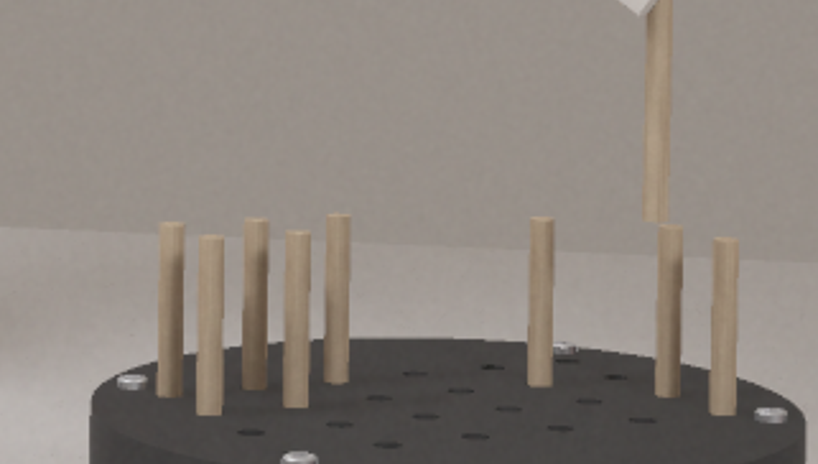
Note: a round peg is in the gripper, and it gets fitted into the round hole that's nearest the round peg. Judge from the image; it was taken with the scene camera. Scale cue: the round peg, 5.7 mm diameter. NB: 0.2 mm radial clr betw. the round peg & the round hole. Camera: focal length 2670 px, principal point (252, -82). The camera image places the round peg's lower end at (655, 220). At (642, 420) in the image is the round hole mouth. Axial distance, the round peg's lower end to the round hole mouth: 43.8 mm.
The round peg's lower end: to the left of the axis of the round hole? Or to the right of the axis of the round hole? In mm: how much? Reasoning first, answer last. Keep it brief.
Bottom at (655, 220), round hole at (642, 420)
Gap along the axis ≈ 43.8 mm
Pushed straight in, it lands at (651, 420)
Its miss has a component of 8.8 px to the right
Scale that way ≈ 4.62 px/mm
Offset = 8.8 / 4.62 = 1.9 mm
Answer: Right, 1.9 mm

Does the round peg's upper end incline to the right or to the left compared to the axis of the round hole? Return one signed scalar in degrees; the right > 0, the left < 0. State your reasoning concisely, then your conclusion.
Bottom at (655, 220)
30 mm back along its center line: (658, 83)
If it were straight, that would be at (657, 83)
The difference has a component of 0.3 px to the right
At about 4.63 px/mm, that's 0.3 / 4.63 = 0.1 mm
Its upper end leans asin(0.1 / 30) = 0° that way
Answer: 0

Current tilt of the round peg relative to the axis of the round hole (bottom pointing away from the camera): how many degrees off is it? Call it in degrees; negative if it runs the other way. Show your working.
If it were straight, the round peg would be seen about 82° from end-on
It's seen about 82° from end-on
Its upper end leans 82 - 82 = 0°
Answer: 0
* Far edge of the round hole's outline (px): (642, 417)
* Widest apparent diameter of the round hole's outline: 28 px
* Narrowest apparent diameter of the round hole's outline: 6 px
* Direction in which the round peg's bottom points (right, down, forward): [-0.02, 1.00, 0.03]
